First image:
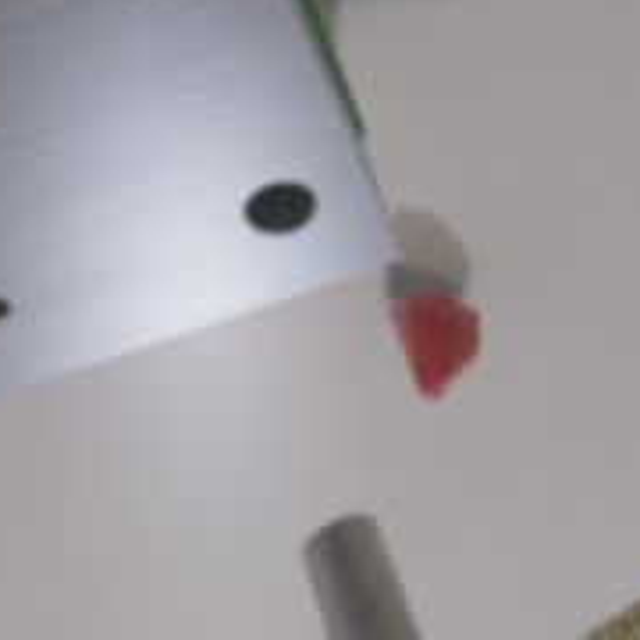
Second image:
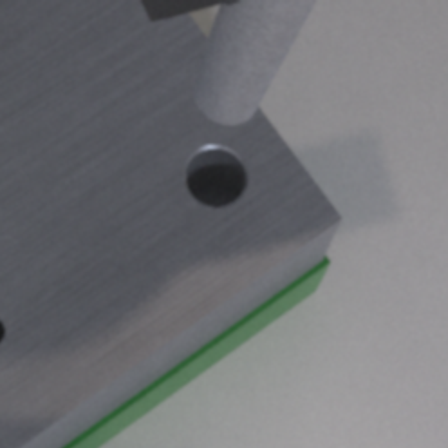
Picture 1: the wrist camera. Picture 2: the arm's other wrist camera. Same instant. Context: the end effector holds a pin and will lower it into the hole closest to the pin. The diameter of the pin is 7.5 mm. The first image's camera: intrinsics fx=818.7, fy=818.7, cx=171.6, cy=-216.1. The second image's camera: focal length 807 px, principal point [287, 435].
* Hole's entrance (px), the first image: [280, 208]
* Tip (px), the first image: [339, 537]
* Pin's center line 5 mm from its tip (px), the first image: [363, 607]
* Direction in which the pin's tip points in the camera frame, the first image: [-0.25, -0.42, 0.87]
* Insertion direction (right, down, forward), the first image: [-0.07, -0.39, 0.92]
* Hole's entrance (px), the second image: [215, 176]
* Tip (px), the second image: [225, 91]
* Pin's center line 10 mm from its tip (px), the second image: [248, 41]
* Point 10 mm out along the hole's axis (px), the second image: [217, 146]
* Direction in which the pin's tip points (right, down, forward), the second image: [-0.30, 0.09, 0.95]
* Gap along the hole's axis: 32 mm
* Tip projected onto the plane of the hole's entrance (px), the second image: [219, 201]
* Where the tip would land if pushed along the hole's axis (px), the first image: [275, 231]
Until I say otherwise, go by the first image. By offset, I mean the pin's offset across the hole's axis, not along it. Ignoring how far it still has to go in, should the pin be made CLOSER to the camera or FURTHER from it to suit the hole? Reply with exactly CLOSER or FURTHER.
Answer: CLOSER
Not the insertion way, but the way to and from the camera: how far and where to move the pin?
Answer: 4 mm closer to the camera
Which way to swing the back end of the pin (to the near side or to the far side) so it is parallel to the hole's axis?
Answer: Near side
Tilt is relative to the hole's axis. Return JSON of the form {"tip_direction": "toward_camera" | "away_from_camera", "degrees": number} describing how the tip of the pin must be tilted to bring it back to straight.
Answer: {"tip_direction": "away_from_camera", "degrees": 5.1}
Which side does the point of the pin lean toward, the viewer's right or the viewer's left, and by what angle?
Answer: The viewer's left, 10.1°
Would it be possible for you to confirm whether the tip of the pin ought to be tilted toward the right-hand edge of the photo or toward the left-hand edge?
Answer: It ought to be tilted toward the right-hand edge.
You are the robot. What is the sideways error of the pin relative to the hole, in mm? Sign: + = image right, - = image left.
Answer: -1 mm
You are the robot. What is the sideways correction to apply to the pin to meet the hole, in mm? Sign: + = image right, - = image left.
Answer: +1 mm
